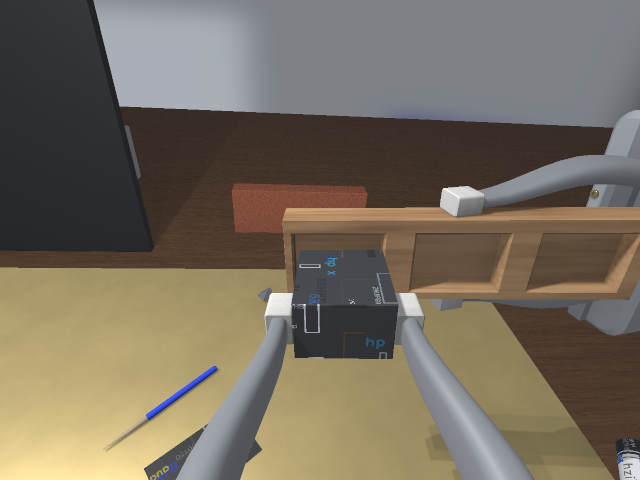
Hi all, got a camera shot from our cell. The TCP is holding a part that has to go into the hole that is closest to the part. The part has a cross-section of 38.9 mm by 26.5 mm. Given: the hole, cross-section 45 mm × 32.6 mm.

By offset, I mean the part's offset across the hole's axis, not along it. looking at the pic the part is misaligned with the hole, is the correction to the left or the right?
to the left
